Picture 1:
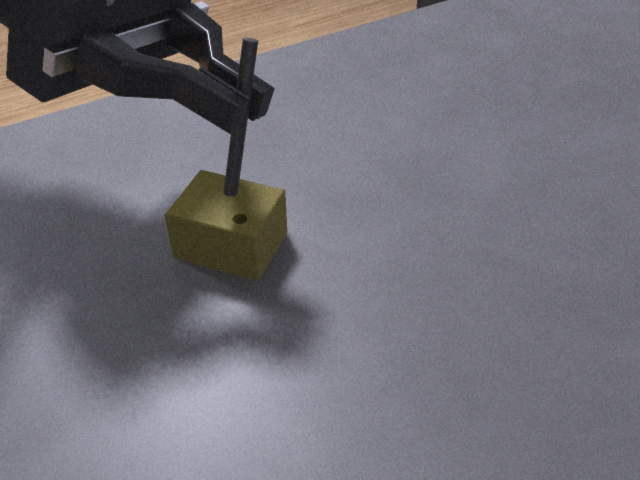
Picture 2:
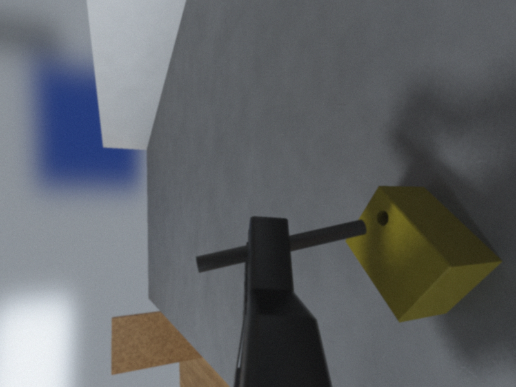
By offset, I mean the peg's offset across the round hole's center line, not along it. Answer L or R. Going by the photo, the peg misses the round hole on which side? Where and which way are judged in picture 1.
L

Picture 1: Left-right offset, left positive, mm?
3.1 mm

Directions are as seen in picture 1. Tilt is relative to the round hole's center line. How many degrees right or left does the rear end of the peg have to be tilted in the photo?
13° left.

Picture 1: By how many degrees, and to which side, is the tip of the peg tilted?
13° to the left

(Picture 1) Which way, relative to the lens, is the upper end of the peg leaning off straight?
Away from the lens

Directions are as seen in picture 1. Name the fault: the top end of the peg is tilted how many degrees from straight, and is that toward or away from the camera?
15 degrees away from the camera

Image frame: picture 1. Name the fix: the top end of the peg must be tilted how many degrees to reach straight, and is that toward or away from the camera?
15 degrees toward the camera

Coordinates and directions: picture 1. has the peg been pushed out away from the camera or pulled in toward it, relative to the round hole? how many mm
pushed out away from the camera, 2.9 mm

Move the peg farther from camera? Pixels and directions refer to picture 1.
No
